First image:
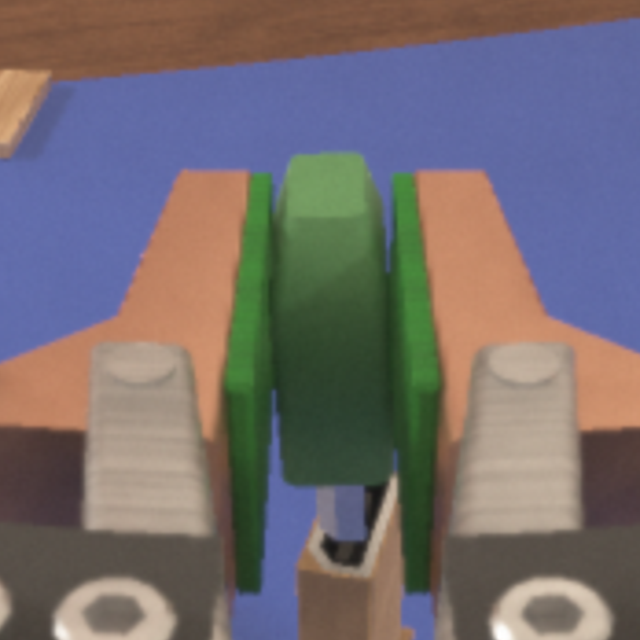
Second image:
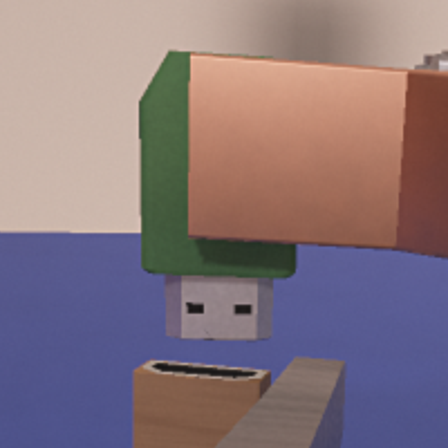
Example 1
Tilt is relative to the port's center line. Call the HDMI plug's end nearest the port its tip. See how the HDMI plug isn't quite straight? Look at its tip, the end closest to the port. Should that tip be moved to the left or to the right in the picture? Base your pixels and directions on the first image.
Left
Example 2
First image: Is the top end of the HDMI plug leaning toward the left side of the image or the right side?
Left side
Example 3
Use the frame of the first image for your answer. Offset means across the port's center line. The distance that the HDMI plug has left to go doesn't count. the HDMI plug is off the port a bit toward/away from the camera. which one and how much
toward, 2 mm
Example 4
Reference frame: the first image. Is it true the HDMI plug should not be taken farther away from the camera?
No
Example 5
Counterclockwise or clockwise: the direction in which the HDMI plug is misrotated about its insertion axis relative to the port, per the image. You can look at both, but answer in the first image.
counterclockwise
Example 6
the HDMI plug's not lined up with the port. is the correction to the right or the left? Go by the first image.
to the right
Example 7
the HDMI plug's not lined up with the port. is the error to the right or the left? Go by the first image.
to the left
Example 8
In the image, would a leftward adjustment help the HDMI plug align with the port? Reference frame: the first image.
No
